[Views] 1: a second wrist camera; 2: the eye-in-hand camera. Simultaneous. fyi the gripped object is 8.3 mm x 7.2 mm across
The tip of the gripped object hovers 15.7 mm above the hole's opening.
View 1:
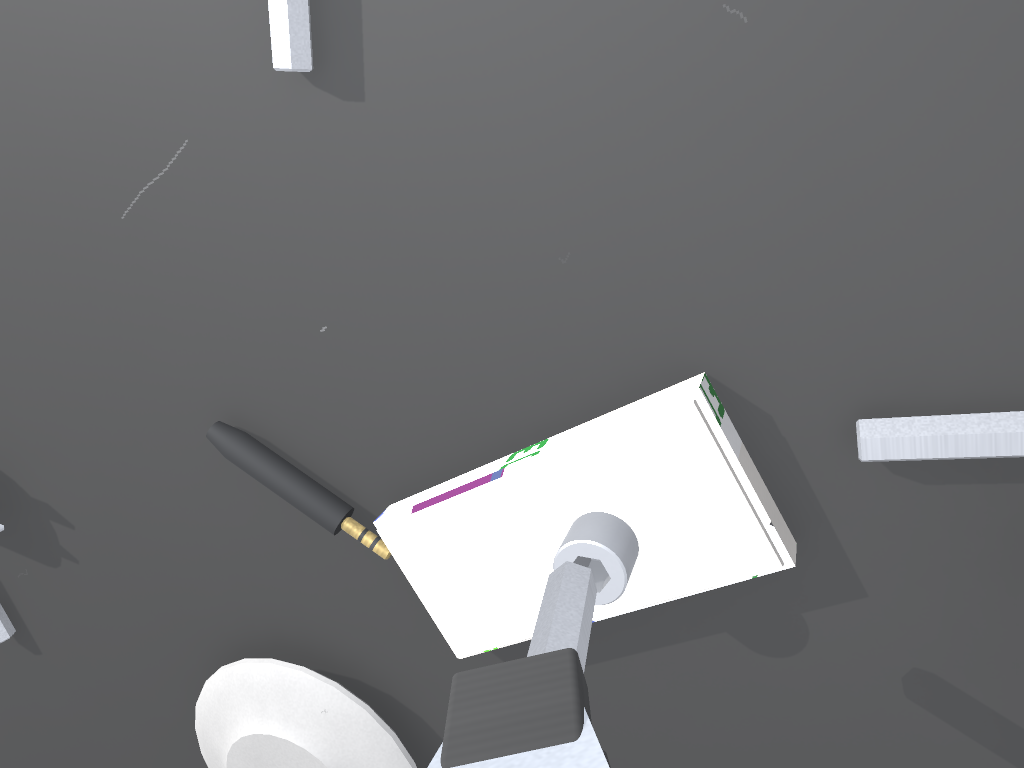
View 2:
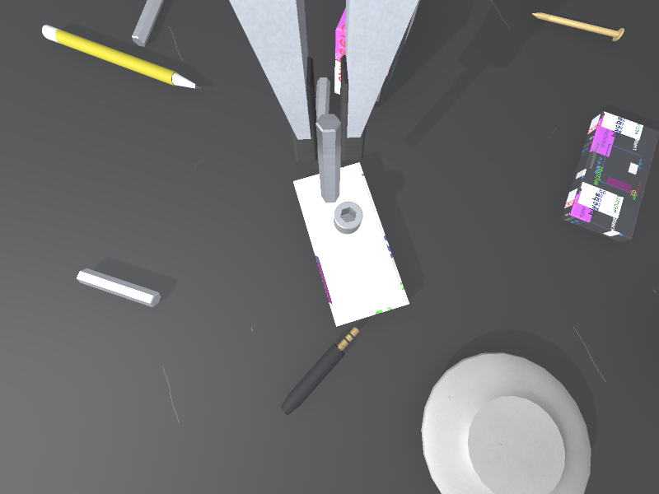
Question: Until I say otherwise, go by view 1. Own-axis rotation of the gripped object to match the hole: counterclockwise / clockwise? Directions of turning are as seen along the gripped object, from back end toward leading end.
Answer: counterclockwise
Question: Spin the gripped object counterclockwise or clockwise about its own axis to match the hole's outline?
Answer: counterclockwise
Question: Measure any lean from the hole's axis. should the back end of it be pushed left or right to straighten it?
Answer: left
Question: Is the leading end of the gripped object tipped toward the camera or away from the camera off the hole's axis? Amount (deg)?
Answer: 6° away
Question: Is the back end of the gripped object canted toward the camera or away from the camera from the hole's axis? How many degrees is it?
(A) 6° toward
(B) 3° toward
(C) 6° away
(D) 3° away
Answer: A
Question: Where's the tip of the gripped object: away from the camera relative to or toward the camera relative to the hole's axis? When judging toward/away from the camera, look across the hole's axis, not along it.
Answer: toward
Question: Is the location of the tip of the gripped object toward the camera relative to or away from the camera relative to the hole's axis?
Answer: toward
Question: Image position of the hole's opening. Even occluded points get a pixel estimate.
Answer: [588, 574]
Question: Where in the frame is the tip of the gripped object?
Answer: [573, 580]
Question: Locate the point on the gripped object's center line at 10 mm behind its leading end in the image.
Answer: [565, 616]
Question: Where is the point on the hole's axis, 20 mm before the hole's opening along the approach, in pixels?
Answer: [557, 642]
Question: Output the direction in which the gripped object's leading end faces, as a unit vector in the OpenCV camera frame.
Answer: [0.19, -0.32, 0.93]
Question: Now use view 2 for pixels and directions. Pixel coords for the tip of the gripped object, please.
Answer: [330, 196]
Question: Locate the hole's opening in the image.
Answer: [348, 214]
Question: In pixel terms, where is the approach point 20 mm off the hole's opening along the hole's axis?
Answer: [351, 200]
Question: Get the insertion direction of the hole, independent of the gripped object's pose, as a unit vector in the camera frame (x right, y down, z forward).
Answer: [0.02, 0.20, 0.98]
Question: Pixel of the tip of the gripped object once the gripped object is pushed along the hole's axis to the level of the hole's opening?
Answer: [330, 207]
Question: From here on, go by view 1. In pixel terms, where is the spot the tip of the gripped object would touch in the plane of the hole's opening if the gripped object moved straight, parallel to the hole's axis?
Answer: [597, 531]
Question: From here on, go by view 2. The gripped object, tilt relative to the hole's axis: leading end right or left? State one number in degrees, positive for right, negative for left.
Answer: 2
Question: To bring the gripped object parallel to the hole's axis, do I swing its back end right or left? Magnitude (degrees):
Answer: 2° right
